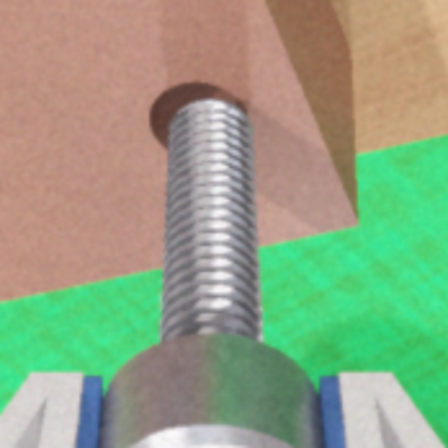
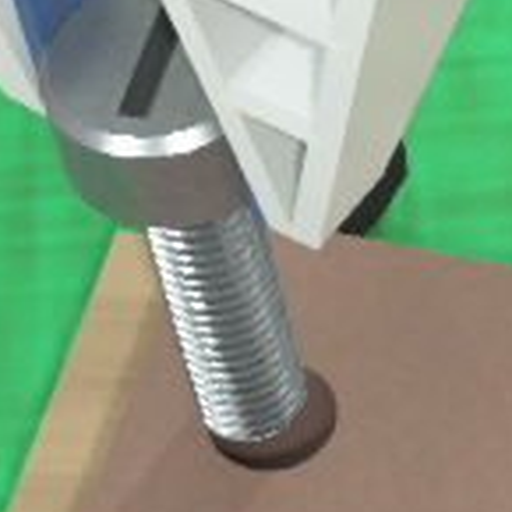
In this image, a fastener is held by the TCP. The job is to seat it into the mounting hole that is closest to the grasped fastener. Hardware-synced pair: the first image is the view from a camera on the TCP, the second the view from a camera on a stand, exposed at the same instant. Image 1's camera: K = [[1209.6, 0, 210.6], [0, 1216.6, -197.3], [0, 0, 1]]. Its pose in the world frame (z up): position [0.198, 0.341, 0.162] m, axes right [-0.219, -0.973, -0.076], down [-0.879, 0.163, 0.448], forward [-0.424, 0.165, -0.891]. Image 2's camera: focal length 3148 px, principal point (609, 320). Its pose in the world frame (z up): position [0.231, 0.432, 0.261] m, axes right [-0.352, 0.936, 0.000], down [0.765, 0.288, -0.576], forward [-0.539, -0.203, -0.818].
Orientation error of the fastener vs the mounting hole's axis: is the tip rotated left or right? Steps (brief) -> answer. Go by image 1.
Tip at (211, 131)
30 mm back along its center line: (211, 427)
If it were straight, that would be at (178, 429)
The difference has a component of 32.3 px right
At about 14.42 px/mm, that's 32.3 / 14.42 = 2.2 mm
Its rear end leans asin(2.2 / 30) = 4° that way, so its tip points left
Final answer: Left
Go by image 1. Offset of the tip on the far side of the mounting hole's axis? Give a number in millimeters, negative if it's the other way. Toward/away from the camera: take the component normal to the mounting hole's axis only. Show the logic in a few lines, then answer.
Image 1: tip at (211, 131), mounting hole at (198, 122)
Image 2: tip at (252, 398), mounting hole at (271, 415)
Let g be the gap along the axis, d the offset away from image 1's camera, and s the offset to the right in image 1
s ≈ 1.2 mm
In image 1 it looks 0.6 mm out along the axis: 0.66 g + 0.75 d - 0.01 s = 0.6
In image 2 it looks -1.2 mm across the axis (right is positive): 0.76 d - 0.65 s = -1.2
Solving: g = 1.6 mm, d = -0.6 mm
Final answer: -0.6
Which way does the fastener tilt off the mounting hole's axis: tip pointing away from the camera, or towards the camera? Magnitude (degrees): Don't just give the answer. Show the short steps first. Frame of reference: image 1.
Tip at (211, 131)
30 mm back along its center line: (211, 427)
If it were straight, that would be at (178, 429)
The difference has a component of 5.1 px towards the camera
At about 9.54 px/mm, that's 5.1 / 9.54 = 0.5 mm
Its rear end leans asin(0.5 / 30) = 1° that way, so its tip points away from the camera
Final answer: 1° away
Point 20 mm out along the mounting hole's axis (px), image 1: (177, 297)
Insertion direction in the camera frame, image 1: [0.08, -0.45, 0.89]
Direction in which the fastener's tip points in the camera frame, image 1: [0.00, -0.44, 0.90]
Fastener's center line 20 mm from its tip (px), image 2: (203, 220)
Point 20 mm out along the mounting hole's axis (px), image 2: (244, 246)
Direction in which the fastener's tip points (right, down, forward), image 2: [0.07, 0.60, 0.80]
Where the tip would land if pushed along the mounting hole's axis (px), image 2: (254, 410)
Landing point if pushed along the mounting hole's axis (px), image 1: (212, 119)
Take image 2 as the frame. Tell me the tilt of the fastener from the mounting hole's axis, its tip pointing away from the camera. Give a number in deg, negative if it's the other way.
-3
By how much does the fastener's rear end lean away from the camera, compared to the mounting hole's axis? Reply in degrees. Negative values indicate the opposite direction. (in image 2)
3
